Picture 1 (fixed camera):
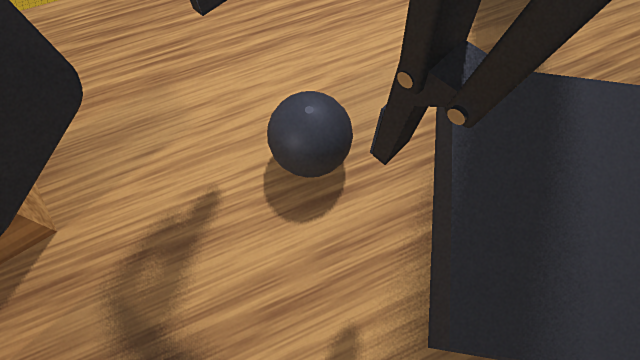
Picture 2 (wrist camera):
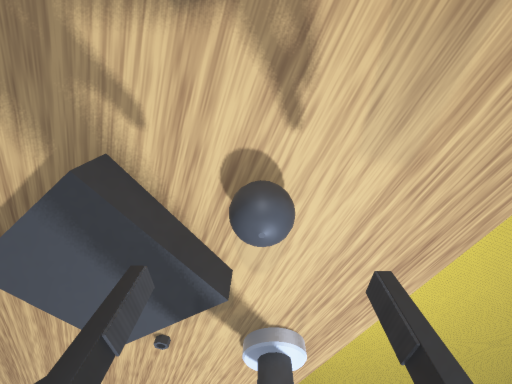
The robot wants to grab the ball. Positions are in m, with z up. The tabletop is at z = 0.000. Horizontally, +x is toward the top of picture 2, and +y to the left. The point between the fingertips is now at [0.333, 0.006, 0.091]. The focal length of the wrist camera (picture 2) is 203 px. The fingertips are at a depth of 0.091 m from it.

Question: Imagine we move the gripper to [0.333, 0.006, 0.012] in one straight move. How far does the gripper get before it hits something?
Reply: All the way

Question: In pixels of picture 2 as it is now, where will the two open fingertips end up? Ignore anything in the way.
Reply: [198, 192] and [322, 193]

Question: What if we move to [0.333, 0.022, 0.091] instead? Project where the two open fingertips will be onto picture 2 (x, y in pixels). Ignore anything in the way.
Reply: [115, 275] and [331, 280]

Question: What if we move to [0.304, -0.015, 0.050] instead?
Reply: [217, 254] and [359, 257]

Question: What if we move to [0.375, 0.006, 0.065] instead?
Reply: [154, 167] and [368, 169]

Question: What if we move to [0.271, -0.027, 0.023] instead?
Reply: [240, 258] and [352, 260]
